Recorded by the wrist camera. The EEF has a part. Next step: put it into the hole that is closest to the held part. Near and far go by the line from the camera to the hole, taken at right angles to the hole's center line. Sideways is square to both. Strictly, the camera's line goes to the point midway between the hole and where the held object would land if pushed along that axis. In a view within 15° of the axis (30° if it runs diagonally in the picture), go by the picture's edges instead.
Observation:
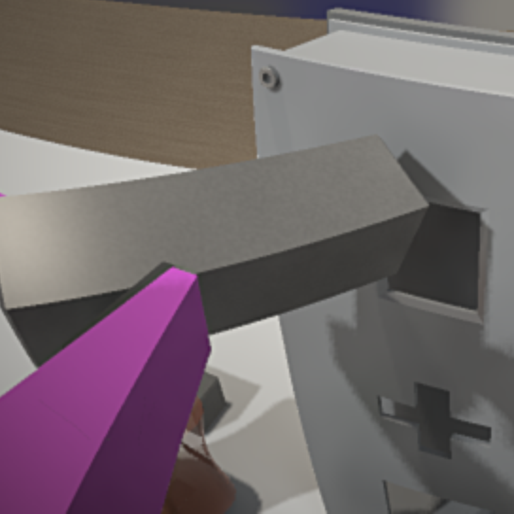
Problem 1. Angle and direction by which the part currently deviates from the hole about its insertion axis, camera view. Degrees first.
26° clockwise
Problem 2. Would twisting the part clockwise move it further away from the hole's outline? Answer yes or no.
Yes
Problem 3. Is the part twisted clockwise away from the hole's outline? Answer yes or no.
Yes
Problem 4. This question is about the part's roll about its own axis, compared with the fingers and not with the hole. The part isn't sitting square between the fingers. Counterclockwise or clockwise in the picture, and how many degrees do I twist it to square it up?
Counterclockwise, 26°
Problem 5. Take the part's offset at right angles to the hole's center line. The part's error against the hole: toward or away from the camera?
Toward
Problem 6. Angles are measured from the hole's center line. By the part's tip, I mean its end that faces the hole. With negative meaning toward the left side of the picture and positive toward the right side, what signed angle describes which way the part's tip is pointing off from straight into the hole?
+26°
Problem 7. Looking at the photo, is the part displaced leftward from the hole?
Yes
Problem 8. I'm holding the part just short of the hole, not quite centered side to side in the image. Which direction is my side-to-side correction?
Rightward.
